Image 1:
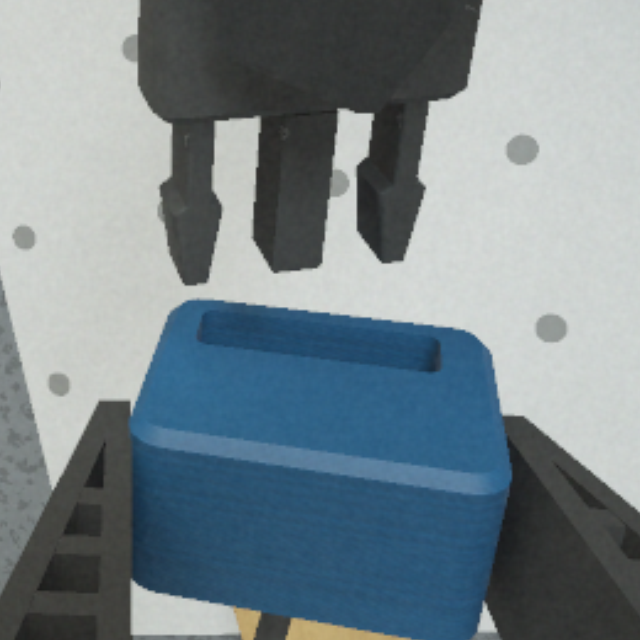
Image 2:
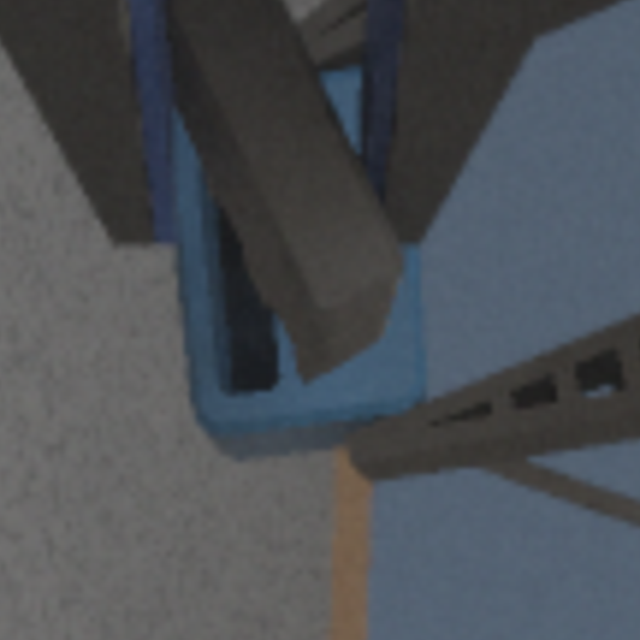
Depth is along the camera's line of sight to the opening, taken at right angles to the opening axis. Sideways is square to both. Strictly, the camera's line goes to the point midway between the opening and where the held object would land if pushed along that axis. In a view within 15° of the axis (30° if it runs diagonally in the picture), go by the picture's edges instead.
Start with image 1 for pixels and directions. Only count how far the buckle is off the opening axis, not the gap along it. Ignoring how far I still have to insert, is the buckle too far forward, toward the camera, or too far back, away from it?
It's too far forward.

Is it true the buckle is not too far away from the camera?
Yes

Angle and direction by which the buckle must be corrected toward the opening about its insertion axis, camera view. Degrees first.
24° clockwise

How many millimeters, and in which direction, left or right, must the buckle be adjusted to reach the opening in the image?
4.0 mm, right

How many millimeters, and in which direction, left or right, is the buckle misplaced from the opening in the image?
4.0 mm, left

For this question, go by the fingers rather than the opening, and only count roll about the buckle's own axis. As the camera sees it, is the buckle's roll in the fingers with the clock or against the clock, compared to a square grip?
against the clock

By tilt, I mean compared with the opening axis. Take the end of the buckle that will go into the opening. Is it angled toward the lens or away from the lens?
Away from the lens

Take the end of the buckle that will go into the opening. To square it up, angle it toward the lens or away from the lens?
Toward the lens
